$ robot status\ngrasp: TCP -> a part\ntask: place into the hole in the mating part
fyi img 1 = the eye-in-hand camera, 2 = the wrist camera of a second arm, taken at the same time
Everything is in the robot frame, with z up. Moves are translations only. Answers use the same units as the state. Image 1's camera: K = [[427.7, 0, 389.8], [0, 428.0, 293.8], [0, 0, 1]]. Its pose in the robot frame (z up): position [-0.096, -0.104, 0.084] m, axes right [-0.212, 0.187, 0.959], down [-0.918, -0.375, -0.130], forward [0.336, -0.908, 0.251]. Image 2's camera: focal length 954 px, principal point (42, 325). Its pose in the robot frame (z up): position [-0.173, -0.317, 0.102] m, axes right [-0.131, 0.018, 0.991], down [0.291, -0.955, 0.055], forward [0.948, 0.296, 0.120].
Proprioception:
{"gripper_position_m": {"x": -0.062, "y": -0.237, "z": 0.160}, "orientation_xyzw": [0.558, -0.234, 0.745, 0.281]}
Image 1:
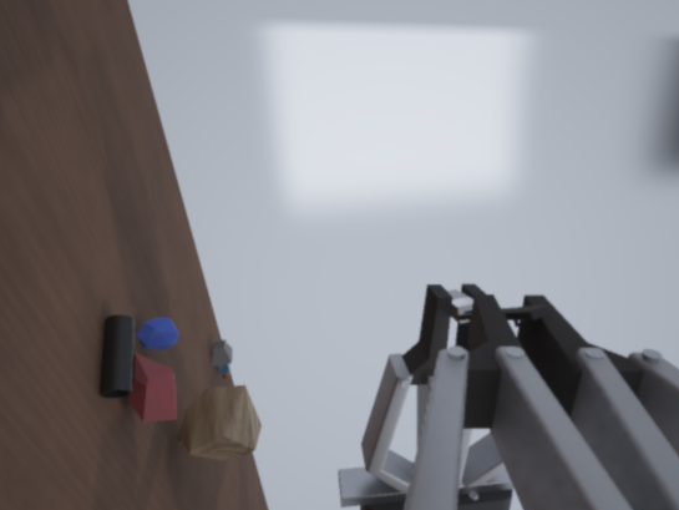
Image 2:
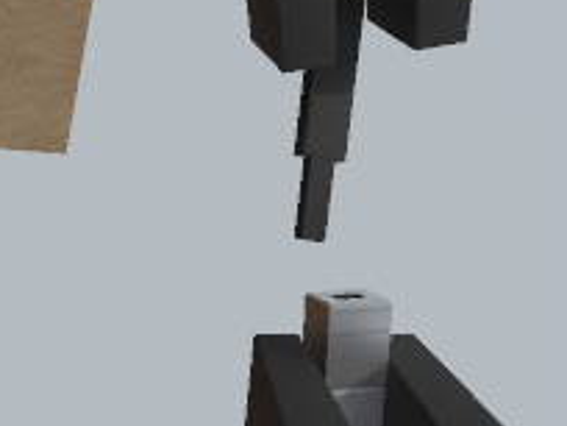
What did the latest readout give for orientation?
[0.558, -0.234, 0.745, 0.281]
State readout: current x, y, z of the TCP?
{"x": -0.062, "y": -0.237, "z": 0.160}
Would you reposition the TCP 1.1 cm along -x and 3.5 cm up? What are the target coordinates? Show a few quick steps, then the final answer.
Now at {"x": -0.062, "y": -0.237, "z": 0.160}
Move by {"x": -0.011, "y": 0.000, "z": 0.035}
x: -0.062 - 0.011 = -0.073
y: -0.237 + 0.000 = -0.237
z: 0.160 + 0.035 = 0.195
Final answer: {"x": -0.073, "y": -0.237, "z": 0.195}
